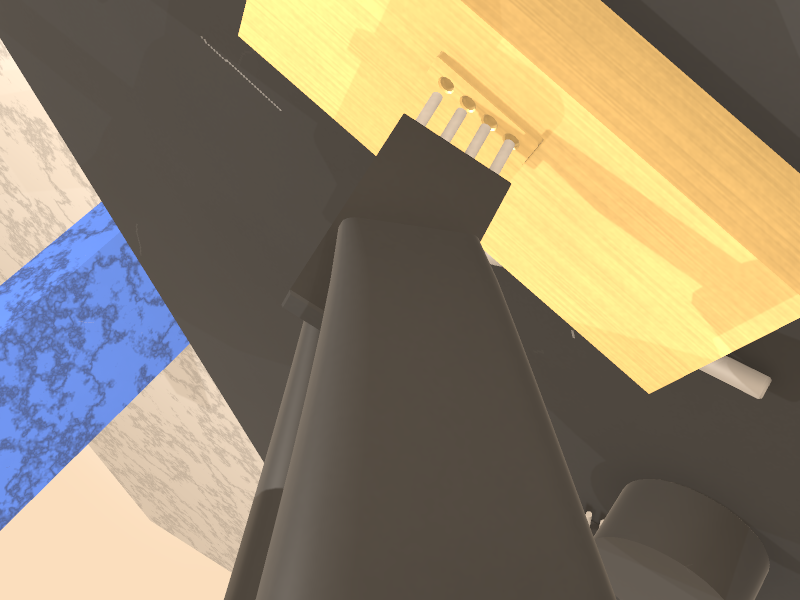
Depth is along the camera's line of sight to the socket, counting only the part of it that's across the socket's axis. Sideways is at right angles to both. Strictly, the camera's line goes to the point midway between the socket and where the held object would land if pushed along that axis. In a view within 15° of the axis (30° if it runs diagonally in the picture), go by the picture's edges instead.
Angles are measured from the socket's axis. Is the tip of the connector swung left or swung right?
It's swung left.
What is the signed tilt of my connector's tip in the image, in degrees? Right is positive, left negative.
-10°
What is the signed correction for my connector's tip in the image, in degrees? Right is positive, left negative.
10°
